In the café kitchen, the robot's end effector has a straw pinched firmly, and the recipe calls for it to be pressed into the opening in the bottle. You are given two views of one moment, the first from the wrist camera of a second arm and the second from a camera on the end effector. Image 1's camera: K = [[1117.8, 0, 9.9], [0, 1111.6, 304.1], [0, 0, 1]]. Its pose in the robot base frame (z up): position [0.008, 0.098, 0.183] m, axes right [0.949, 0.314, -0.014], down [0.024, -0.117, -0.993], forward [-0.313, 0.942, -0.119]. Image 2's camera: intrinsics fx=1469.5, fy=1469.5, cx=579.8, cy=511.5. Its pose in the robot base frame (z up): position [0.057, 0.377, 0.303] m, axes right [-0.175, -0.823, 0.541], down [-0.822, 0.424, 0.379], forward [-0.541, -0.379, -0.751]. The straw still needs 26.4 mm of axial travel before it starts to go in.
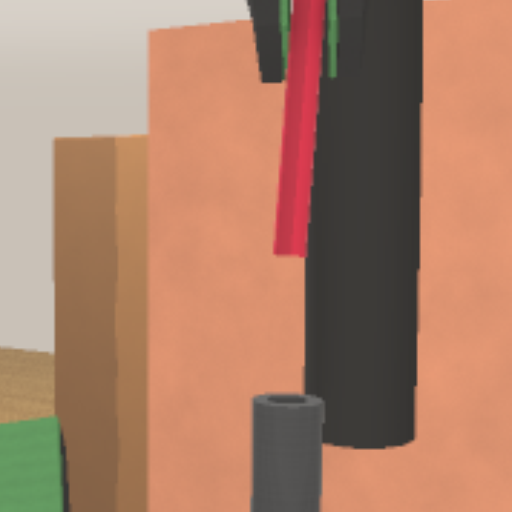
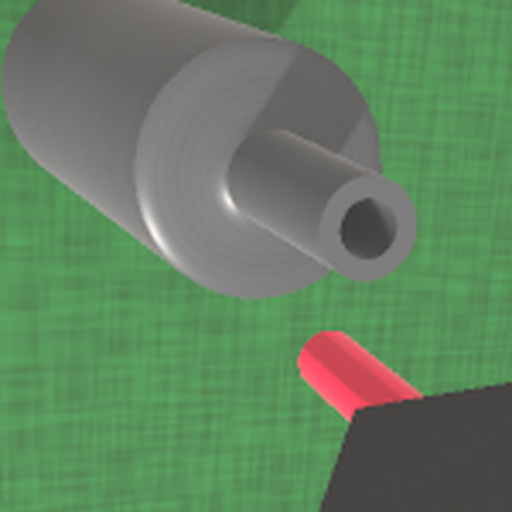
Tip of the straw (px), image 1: [289, 256]
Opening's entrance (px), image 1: [287, 399]
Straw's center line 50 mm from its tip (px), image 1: [308, 10]
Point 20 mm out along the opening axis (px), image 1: [289, 296]
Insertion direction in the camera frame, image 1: [0.01, 0.99, 0.12]
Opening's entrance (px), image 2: [368, 229]
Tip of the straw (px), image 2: [329, 360]
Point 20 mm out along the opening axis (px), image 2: [445, 270]
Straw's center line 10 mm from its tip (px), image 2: [361, 388]
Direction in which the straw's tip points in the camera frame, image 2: [-0.47, -0.37, 0.81]
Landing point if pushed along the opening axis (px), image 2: [238, 293]
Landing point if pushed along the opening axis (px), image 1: [287, 382]

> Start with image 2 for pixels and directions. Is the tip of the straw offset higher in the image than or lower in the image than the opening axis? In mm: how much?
Lower, 5.2 mm

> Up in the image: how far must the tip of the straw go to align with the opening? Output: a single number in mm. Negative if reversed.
5.2

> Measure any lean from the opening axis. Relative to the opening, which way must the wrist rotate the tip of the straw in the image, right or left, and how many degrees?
Left, 5 degrees

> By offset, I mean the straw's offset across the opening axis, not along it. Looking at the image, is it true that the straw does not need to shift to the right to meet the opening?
No

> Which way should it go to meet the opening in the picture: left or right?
Right

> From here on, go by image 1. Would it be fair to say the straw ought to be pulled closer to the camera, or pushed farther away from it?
pulled

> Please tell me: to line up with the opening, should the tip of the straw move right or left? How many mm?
Right, 0.1 mm
